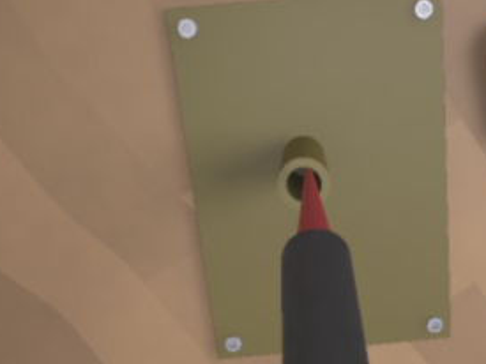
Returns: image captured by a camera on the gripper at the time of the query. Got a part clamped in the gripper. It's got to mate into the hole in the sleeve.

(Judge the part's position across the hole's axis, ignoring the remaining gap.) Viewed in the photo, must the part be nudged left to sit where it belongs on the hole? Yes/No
Yes

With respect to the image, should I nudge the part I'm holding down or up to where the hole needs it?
down

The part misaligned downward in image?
No

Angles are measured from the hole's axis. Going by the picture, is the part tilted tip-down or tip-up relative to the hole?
tip-up

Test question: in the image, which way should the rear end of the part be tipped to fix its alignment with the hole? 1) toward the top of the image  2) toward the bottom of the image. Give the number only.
1
